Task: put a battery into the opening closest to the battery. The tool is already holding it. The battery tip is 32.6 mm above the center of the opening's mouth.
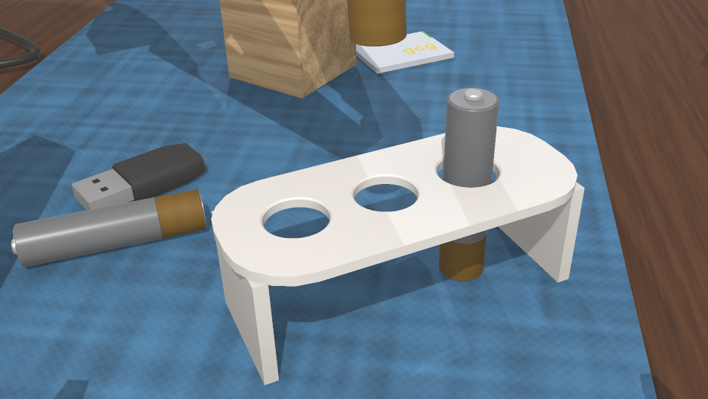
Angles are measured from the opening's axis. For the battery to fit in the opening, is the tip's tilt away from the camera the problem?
No
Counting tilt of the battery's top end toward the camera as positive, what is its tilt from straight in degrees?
-5°
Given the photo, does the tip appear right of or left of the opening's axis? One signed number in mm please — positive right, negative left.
-1.4
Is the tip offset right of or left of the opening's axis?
Left
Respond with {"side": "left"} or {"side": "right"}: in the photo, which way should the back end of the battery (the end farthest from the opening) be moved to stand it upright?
{"side": "right"}
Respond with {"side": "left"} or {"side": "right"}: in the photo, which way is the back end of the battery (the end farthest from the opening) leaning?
{"side": "left"}
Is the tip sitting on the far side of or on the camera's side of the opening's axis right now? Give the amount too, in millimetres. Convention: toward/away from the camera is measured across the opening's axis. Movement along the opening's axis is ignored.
1.7 mm to the far side
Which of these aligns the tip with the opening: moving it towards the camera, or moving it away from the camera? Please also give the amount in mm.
1.7 mm towards
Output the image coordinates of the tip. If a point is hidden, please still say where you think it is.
(378, 38)
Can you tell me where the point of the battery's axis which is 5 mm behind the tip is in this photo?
(376, 11)
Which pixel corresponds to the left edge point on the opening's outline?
(353, 192)
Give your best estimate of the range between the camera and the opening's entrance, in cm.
15.4 cm
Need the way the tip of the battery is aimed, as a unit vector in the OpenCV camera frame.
[0.06, 0.87, 0.48]
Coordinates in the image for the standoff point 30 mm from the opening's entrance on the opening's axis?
(385, 55)
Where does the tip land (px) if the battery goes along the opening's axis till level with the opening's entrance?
(378, 187)
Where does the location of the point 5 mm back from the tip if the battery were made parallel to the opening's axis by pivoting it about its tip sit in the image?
(377, 12)
